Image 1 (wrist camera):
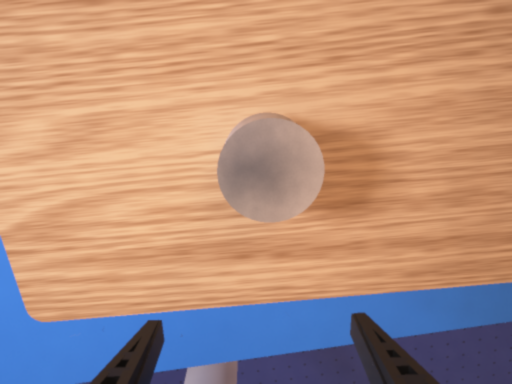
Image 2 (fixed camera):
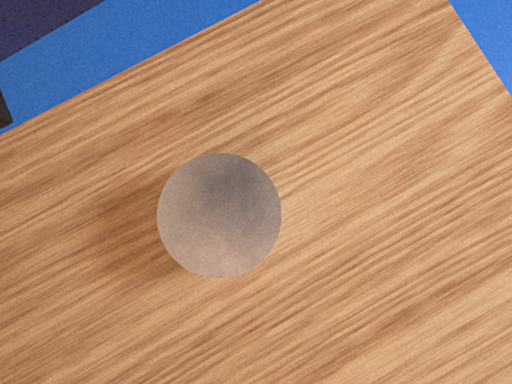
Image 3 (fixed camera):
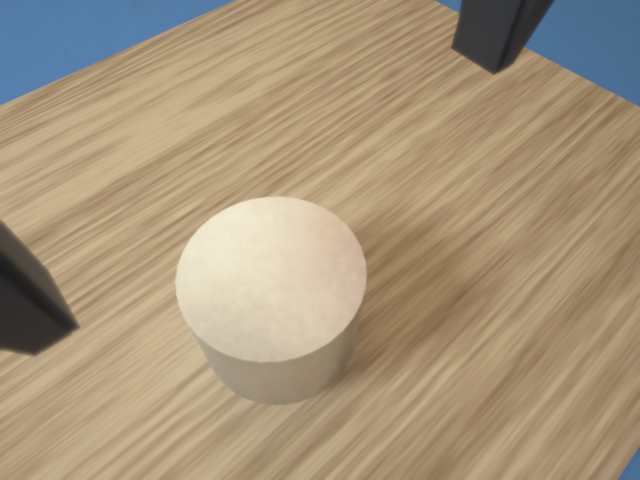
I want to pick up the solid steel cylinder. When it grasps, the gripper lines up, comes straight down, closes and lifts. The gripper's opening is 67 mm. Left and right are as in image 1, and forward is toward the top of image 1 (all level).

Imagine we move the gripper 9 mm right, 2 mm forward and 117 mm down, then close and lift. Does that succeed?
No.

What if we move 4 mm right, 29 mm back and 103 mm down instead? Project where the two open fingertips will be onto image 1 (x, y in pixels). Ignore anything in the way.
(210, 260) and (308, 257)

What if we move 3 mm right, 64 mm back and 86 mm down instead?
(207, 320) and (308, 317)

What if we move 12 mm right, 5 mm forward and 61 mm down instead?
(213, 241) and (340, 237)

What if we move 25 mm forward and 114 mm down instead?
(203, 179) and (303, 176)

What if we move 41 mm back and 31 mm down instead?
(186, 355) and (324, 350)

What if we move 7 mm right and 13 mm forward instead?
(179, 299) and (372, 292)

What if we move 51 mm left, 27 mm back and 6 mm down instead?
(42, 378) and (211, 372)
